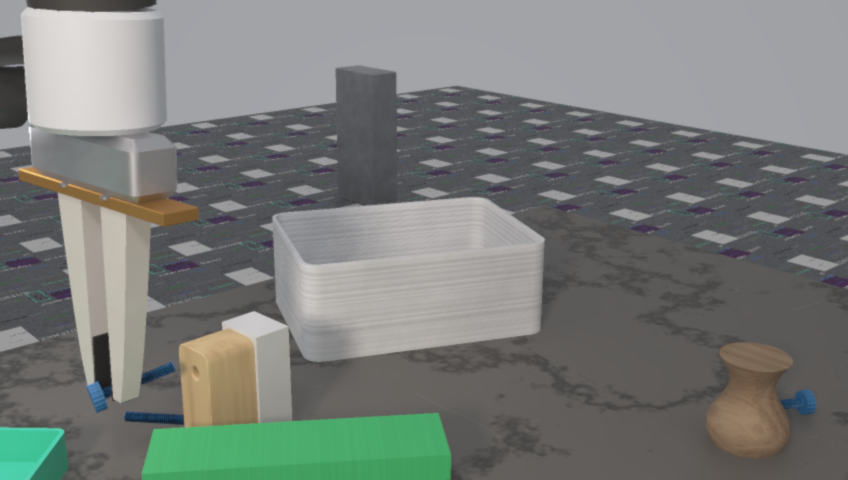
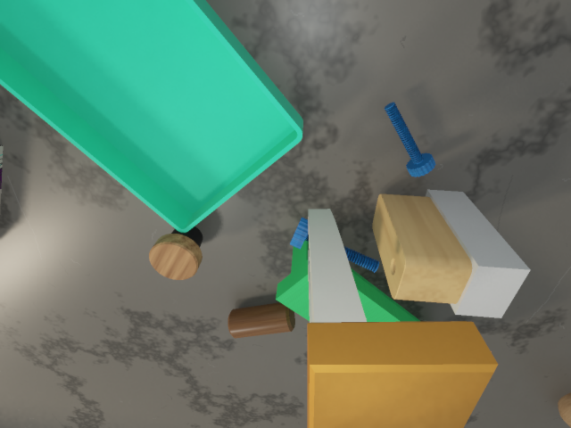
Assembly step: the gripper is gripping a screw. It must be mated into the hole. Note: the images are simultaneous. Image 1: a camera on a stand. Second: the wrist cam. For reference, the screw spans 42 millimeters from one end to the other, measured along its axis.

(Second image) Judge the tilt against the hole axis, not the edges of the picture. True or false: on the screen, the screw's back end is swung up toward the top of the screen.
True
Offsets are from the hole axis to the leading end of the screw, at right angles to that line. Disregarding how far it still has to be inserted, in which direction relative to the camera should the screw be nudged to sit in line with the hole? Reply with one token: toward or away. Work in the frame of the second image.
away
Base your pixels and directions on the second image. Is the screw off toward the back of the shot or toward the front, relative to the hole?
Toward the front
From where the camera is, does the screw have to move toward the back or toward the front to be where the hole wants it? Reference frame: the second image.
back
